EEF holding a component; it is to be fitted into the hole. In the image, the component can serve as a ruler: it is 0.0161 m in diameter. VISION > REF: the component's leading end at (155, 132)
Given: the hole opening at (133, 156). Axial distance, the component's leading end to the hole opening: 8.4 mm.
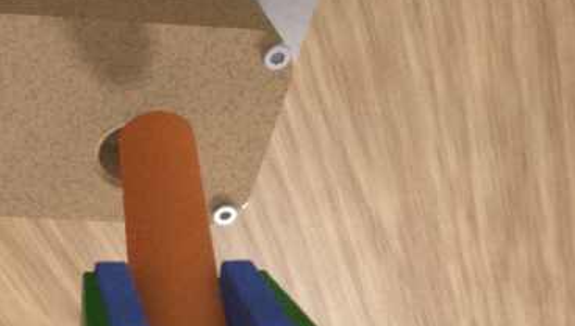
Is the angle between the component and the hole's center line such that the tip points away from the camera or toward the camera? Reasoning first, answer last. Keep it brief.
Tip at (155, 132)
30 mm back along its center line: (168, 238)
If it were straight, that would be at (183, 221)
The difference has a component of 13.7 px away from the camera
At about 3.83 px/mm, that's 13.7 / 3.83 = 3.6 mm
Its rear end leans asin(3.6 / 30) = 7° that way, so its tip points toward the camera
Answer: toward
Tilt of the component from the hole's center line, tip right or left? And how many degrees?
right, 7°
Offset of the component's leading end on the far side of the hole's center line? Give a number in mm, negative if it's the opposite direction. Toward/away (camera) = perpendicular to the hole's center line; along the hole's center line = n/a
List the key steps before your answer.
Tip at (155, 132), hole at (133, 156)
Gap along the axis ≈ 8.4 mm
Pushed straight in, it lands at (149, 111)
Its miss has a component of 39.6 px toward the camera
Scale that way ≈ 3.46 px/mm
Offset = 39.6 / 3.46 = 11.4 mm
Answer: -11.4
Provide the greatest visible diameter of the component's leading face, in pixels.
56 px
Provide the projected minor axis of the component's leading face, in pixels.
39 px
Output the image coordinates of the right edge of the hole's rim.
(168, 147)
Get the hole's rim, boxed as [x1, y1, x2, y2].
[99, 128, 168, 183]
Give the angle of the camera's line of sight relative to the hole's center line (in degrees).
38°
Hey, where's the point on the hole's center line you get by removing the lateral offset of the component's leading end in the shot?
(139, 178)
